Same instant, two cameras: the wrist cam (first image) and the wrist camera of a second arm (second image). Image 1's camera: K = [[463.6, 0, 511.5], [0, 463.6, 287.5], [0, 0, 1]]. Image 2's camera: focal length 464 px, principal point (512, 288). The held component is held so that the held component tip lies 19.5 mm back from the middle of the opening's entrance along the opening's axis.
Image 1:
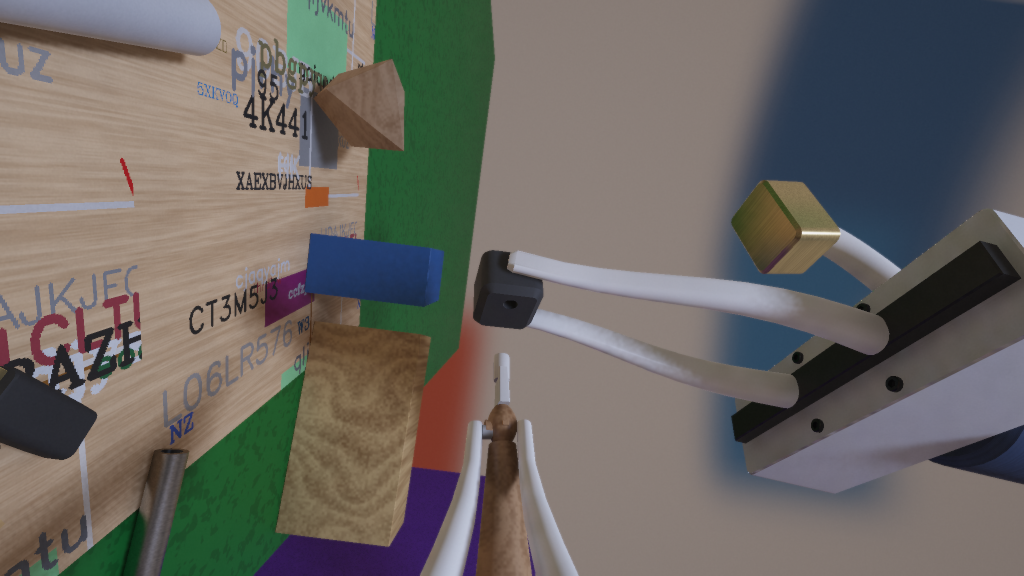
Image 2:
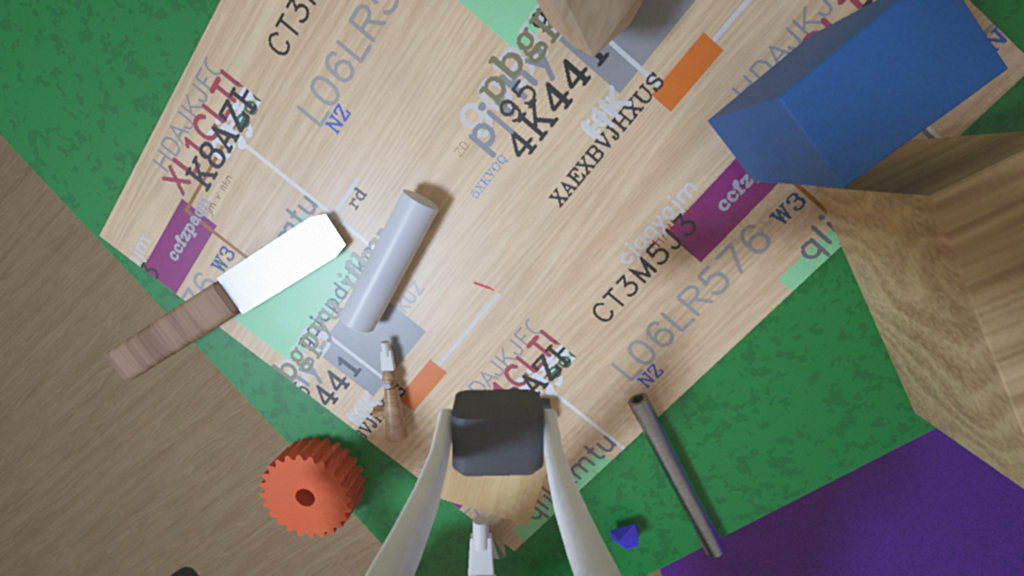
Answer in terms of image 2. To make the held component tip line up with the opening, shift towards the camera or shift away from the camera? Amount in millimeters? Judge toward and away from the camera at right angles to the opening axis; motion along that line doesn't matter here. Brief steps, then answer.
Image 2: tip at (480, 520), opening at (481, 460)
Image 1: tip at (501, 356), opening at (510, 304)
Let g be the gap along the axis, d the offset away from image 2's camera, and s the offset to the right in image 2
s ≈ -0.3 mm
In image 2 it looks 15.7 mm out along the axis: 0.88 g - 0.47 d = 15.7
In image 1 it looks -3.0 mm across the axis (right is positive): -0.96 d - 0.26 s = -3.0
Solving: g = 19.6 mm, d = 3.2 mm
Answer: 3.2 mm towards

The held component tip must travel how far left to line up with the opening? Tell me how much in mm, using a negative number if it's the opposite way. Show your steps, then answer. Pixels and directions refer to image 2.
Tip at (480, 520), opening at (481, 460)
Gap along the axis ≈ 19.5 mm
Pushed straight in, it lands at (480, 454)
Its miss has a component of 1.0 px left
Scale that way ≈ 3.7 px/mm
Offset = 1.0 / 3.7 = 0.3 mm
Answer: -0.3
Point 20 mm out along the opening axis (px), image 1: (511, 359)
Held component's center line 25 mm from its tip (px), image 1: (502, 440)
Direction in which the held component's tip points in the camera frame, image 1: [-0.02, -0.79, 0.61]
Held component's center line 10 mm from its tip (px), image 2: (481, 552)
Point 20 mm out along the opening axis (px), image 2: (482, 529)
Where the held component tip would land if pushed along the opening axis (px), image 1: (500, 302)

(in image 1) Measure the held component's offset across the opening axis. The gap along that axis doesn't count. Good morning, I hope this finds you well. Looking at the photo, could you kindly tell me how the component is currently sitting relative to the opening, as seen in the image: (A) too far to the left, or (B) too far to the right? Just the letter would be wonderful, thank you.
A
